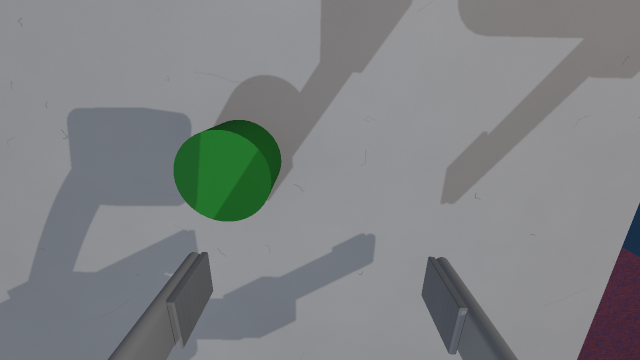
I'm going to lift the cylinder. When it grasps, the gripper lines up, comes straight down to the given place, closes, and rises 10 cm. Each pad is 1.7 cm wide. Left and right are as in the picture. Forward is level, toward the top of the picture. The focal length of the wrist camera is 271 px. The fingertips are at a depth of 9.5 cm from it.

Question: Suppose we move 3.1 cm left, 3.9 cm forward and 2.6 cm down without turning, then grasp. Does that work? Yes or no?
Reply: Yes

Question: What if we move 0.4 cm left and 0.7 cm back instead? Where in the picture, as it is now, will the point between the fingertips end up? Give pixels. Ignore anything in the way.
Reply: (305, 289)
